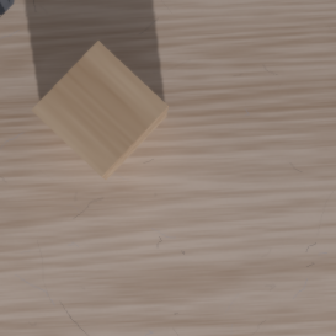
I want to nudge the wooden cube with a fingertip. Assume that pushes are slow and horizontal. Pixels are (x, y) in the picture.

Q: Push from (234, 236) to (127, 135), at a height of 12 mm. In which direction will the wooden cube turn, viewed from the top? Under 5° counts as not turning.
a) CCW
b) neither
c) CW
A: b
